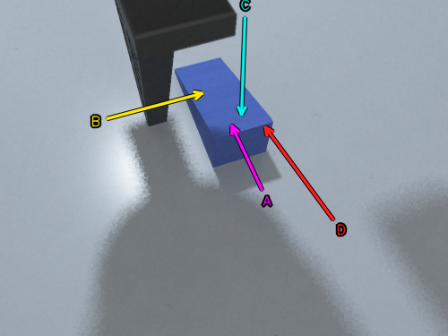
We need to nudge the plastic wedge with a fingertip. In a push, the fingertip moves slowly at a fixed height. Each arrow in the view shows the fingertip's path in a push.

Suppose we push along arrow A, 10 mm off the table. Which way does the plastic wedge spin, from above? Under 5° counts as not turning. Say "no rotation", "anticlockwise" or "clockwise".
no rotation
